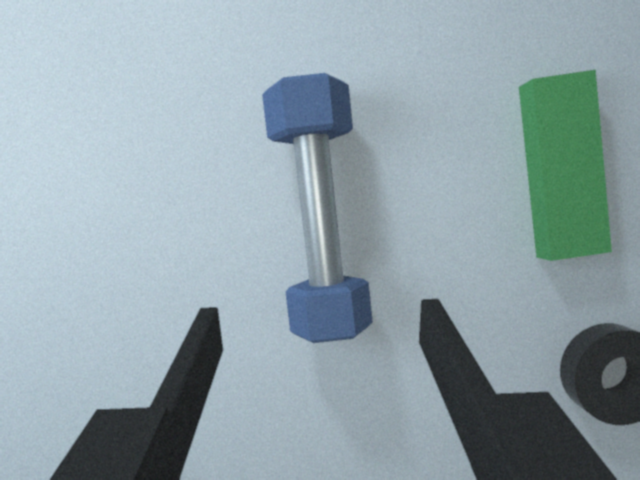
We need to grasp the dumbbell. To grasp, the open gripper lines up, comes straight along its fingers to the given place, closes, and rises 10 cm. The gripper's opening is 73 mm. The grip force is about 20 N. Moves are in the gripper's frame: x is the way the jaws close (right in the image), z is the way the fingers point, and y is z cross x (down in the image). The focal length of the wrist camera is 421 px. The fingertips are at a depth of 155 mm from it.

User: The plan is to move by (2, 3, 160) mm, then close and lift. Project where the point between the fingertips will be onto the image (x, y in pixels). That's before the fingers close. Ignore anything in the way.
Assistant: (319, 212)

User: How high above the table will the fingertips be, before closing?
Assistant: 7 mm

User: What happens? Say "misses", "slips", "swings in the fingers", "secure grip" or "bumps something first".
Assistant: secure grip

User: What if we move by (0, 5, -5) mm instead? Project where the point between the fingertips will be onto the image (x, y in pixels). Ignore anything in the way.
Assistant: (321, 343)

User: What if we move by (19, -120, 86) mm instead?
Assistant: (348, 2)

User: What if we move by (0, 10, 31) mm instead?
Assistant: (319, 308)

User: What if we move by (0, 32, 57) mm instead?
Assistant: (320, 321)

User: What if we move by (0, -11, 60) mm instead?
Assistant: (317, 241)

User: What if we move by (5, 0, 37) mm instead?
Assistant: (329, 281)

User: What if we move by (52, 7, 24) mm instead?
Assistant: (439, 305)

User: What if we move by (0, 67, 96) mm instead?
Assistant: (320, 337)
